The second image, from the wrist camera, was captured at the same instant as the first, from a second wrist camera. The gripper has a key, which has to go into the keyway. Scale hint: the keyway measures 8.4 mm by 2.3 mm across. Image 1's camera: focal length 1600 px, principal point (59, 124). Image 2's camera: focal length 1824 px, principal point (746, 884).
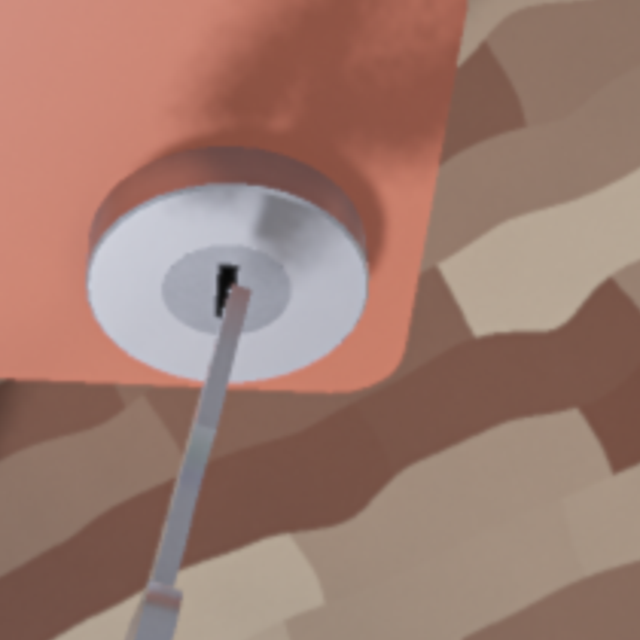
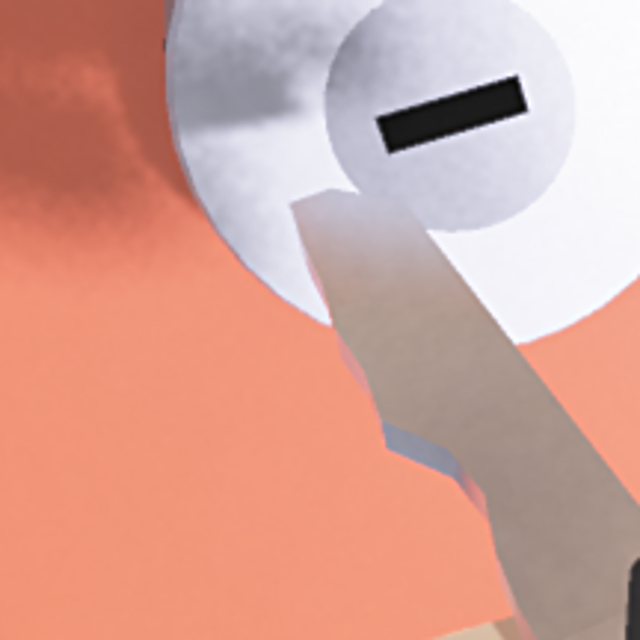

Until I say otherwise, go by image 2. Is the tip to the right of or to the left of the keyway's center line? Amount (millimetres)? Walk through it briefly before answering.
Tip at (313, 211), keyway at (452, 114)
Gap along the axis ≈ 8.1 mm
Pushed straight in, it lands at (304, 141)
Its miss has a component of 150.8 px left
Scale that way ≈ 17.99 px/mm
Offset = 150.8 / 17.99 = 8.4 mm
=> Left, 8.4 mm
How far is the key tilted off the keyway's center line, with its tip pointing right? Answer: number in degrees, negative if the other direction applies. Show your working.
Tip at (313, 211)
30 mm back along its center line: (588, 585)
If it were straight, that would be at (357, 551)
The difference has a component of 221.1 px right
At about 22.84 px/mm, that's 221.1 / 22.84 = 9.7 mm
Its back end leans asin(9.7 / 30) = 19° that way, so its tip points left
=> -19
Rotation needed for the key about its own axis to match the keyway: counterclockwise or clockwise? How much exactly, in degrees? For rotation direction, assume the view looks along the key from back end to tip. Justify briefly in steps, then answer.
Across its tip, its midline runs from (292, 218) to (334, 203)
Matched to the keyway, that would run from (293, 221) to (333, 200)
So it's rolled about 8° clockwise
=> Counterclockwise, 8°
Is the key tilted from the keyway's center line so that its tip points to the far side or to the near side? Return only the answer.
Near side
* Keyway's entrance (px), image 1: (226, 291)
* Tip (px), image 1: (240, 291)
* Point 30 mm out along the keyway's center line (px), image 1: (229, 520)
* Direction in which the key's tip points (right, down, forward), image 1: [0.29, -0.81, 0.51]
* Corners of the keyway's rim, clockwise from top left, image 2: (374, 116), (518, 73), (529, 112), (387, 154)
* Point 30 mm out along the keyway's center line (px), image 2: (526, 407)
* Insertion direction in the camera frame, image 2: [-0.22, -0.72, 0.65]
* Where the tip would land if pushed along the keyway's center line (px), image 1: (239, 236)
